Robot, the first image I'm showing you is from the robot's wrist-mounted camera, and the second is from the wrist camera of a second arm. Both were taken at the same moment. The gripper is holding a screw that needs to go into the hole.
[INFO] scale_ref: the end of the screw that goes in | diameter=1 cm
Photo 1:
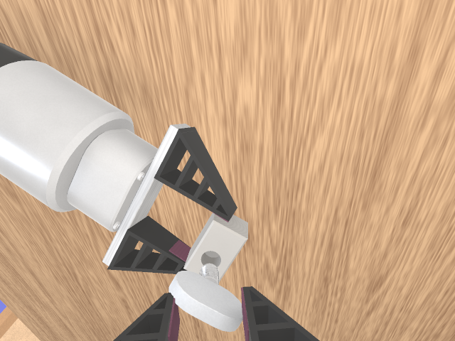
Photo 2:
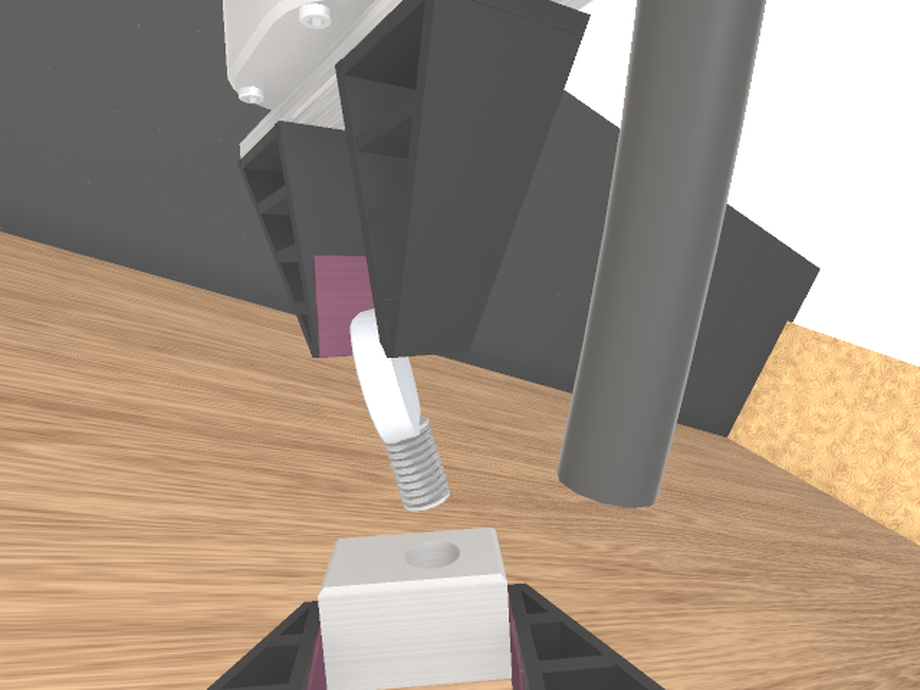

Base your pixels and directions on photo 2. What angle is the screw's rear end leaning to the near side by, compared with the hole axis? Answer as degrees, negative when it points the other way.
0

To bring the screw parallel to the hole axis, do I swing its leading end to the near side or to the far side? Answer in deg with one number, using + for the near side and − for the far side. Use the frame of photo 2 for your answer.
0

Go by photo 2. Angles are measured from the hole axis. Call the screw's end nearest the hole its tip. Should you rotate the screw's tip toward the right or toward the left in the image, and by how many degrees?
Toward the left, 12°

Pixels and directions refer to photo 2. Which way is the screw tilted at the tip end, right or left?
Right

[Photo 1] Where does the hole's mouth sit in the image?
(211, 259)

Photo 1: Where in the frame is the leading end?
(209, 272)

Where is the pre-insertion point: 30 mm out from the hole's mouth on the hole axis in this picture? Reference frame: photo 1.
(203, 296)

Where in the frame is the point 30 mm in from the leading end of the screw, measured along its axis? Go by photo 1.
(207, 302)

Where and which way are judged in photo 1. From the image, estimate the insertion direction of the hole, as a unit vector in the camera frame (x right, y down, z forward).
[0.07, -0.27, 0.96]

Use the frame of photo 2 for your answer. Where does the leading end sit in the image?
(427, 499)

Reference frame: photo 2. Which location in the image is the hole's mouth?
(432, 554)

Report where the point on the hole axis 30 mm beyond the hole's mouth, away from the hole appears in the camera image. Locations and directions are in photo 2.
(422, 409)

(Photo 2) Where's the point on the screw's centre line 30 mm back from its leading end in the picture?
(384, 357)

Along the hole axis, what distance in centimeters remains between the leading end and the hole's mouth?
1.14 cm

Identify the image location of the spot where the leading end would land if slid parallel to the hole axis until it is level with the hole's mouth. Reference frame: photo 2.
(431, 553)

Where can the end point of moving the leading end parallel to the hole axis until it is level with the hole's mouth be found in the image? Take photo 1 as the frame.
(211, 259)

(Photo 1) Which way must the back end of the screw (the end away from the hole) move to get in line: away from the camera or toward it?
Away from the camera

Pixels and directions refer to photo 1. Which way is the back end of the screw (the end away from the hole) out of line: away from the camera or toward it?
Toward it
